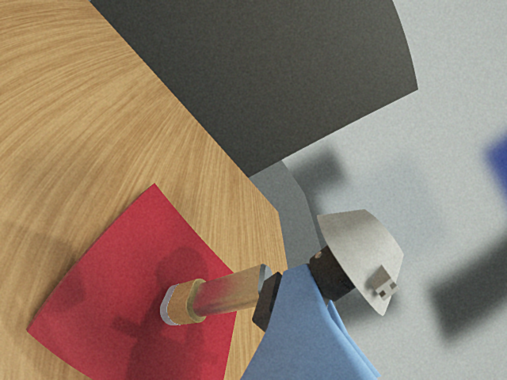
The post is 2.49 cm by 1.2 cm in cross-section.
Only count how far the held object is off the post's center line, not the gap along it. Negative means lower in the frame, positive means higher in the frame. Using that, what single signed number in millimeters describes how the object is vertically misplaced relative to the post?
-14.5 mm

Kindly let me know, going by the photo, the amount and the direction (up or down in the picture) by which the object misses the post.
Down, 14.5 mm

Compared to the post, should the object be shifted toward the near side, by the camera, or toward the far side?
Toward the far side, 12.8 mm.

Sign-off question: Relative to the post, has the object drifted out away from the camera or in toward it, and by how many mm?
In toward the camera, 12.8 mm

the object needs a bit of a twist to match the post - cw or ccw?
ccw

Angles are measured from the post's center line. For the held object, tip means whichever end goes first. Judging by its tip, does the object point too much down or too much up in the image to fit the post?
down

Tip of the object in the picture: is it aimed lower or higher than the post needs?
lower

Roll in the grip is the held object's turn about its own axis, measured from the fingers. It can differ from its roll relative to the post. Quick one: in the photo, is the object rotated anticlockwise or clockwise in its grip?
It's rotated clockwise in its grip.
